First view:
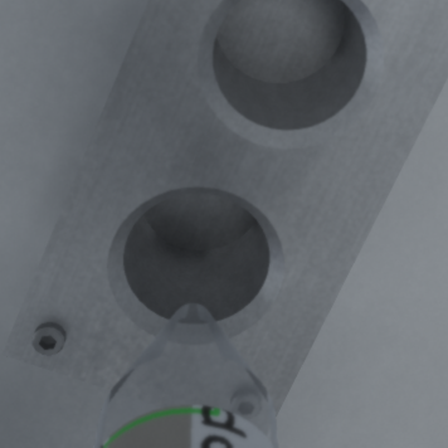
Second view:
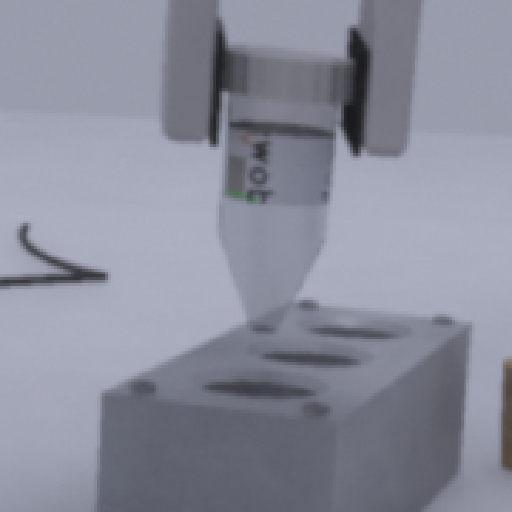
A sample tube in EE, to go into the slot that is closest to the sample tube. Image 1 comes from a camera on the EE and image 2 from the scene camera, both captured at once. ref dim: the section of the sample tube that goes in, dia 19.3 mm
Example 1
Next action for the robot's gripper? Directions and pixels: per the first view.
Shift the sample tube 1.0 mm nearer to the camera. Then slide it straight in.
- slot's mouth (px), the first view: (196, 267)
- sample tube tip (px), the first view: (192, 319)
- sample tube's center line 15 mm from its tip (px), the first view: (188, 409)
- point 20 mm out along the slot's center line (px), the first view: (189, 365)
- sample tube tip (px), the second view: (263, 329)
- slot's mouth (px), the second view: (259, 382)
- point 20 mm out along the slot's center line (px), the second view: (266, 275)
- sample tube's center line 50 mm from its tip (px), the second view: (287, 55)
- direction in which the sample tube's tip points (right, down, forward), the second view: [-0.11, 0.97, 0.22]
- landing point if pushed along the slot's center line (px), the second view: (259, 384)
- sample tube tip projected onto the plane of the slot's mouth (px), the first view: (195, 274)

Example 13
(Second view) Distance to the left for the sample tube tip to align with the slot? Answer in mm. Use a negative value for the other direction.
0.0
